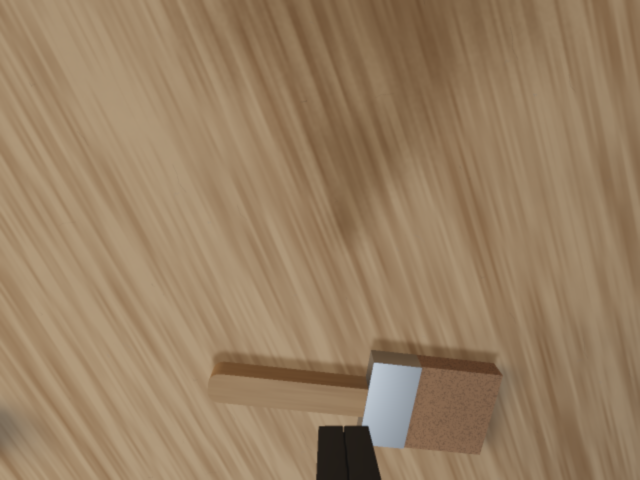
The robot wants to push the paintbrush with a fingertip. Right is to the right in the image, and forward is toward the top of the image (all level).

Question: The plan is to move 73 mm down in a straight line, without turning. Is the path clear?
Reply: Yes.
